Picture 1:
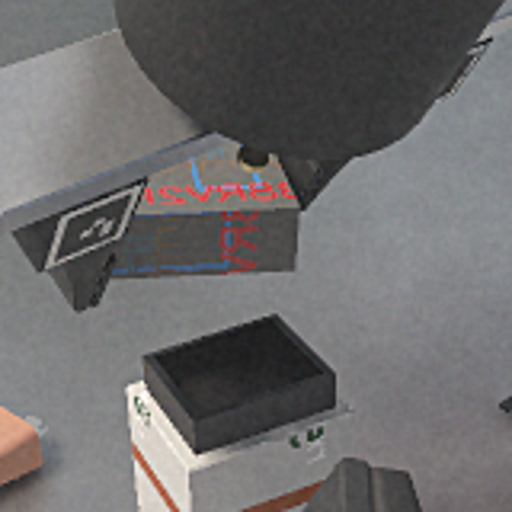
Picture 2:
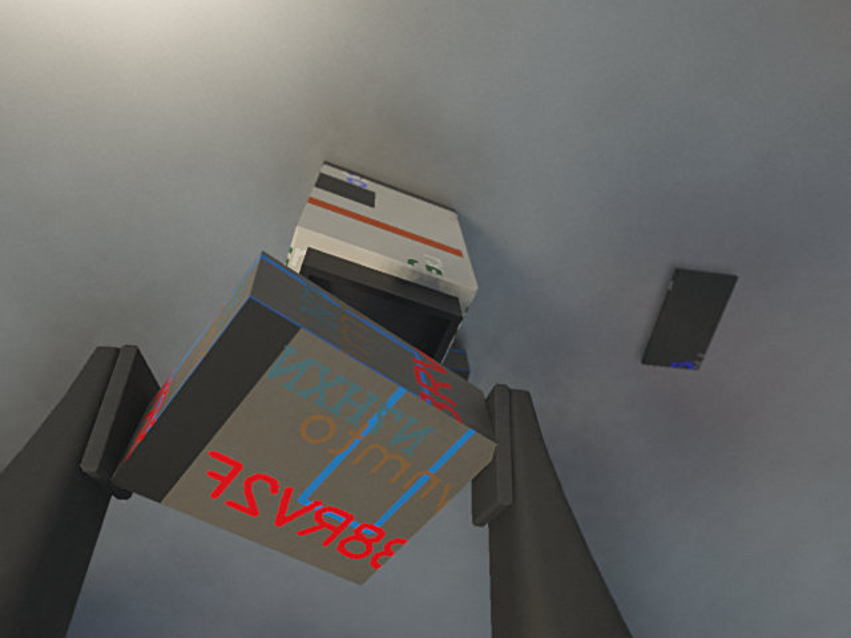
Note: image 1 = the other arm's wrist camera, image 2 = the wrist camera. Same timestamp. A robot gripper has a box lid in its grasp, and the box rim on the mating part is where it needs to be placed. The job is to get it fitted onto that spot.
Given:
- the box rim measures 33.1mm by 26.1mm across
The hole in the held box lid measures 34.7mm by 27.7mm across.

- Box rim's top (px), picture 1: (237, 364)
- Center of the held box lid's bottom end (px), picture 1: (184, 238)
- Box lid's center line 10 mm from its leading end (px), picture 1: (184, 192)
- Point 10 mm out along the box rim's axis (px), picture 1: (235, 326)
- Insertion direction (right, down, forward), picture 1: [0.07, 0.82, 0.56]
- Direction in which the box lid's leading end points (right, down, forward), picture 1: [0.00, 0.85, 0.52]
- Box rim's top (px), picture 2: (363, 345)
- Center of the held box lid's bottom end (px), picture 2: (317, 401)
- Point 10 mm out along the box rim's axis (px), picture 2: (360, 372)
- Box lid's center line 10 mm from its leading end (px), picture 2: (315, 446)
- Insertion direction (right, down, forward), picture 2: [-0.05, -0.47, 0.88]
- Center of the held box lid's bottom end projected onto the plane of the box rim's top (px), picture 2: (334, 308)
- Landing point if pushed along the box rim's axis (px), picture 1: (191, 360)

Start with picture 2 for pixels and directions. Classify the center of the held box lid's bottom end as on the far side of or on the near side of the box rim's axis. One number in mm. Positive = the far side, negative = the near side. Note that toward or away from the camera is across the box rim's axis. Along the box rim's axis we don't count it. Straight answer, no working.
-8

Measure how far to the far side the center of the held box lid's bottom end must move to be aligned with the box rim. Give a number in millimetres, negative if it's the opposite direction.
8

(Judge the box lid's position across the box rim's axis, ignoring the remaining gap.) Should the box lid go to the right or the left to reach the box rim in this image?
The right

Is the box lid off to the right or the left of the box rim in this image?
The left

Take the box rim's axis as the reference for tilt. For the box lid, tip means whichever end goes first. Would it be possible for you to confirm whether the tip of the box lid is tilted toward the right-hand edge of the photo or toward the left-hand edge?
It is tilted toward the left-hand edge.

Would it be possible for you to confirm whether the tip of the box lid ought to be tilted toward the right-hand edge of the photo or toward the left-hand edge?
It ought to be tilted toward the right-hand edge.

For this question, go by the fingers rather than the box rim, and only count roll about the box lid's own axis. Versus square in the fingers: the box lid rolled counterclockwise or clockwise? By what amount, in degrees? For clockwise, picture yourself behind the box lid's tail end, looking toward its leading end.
Clockwise, 31 degrees

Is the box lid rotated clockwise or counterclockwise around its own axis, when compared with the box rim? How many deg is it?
Clockwise, 18 degrees

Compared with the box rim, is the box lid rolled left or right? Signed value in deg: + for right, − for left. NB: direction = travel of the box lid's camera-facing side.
18

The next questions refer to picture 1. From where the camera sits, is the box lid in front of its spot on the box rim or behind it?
behind

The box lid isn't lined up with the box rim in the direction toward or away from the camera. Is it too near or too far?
Too far
